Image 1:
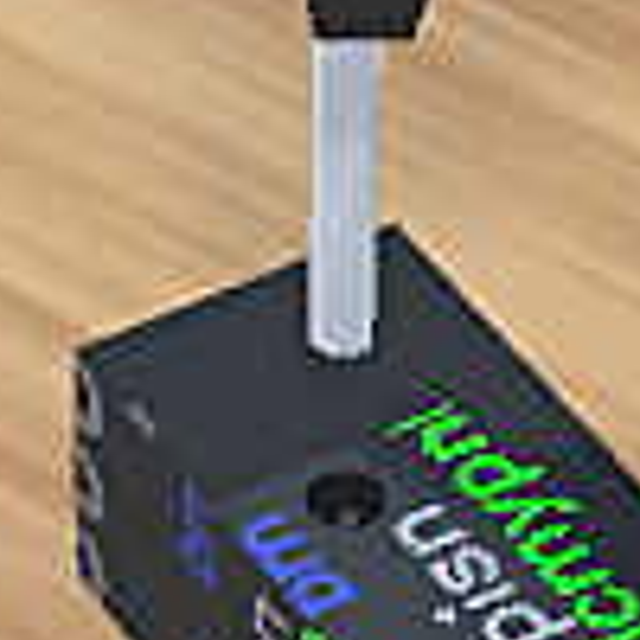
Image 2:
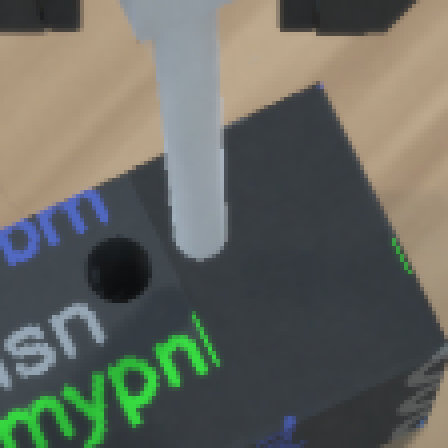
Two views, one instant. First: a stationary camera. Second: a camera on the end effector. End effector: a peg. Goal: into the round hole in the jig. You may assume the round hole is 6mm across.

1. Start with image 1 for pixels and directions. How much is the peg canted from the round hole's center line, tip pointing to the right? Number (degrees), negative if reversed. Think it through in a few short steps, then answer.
Tip at [341, 335]
20 mm back along its center line: [345, 115]
If it were straight, that would be at [345, 114]
The difference has a component of 0.2 px to the right
At about 14.81 px/mm, that's 0.2 / 14.81 = 0.0 mm
Its back end leans asin(0.0 / 20) = 0° that way
Answer: 0
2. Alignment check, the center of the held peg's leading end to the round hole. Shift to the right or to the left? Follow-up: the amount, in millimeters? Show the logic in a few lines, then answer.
Tip at [341, 335], round hole at [346, 499]
Gap along the axis ≈ 8.6 mm
Pushed straight in, it lands at [339, 426]
Its miss has a component of 8.3 px to the left
Scale that way ≈ 14.26 px/mm
Offset = 8.3 / 14.26 = 0.6 mm
Answer: right, 0.6 mm
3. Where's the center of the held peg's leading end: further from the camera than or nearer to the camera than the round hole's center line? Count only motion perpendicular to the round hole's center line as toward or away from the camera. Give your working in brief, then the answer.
Image 1: tip at [341, 335], round hole at [346, 499]
Image 2: tip at [200, 234], round hole at [118, 269]
Let g be the gap along the axis, d the offset away from image 1's camera, and s the offset to the right in image 1
s ≈ -0.6 mm
In image 1 it looks 11.4 mm out along the axis: 0.73 g + 0.69 d = 11.4
In image 2 it looks 7.3 mm across the axis (right is positive): 0.95 d - 0.31 s = 7.3
Solving: g = 8.5 mm, d = 7.5 mm
Answer: further
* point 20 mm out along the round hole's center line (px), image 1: [350, 284]
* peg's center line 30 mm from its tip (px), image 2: [186, 48]
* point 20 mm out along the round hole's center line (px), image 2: [99, 169]
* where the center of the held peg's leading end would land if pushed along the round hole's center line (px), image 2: [202, 273]
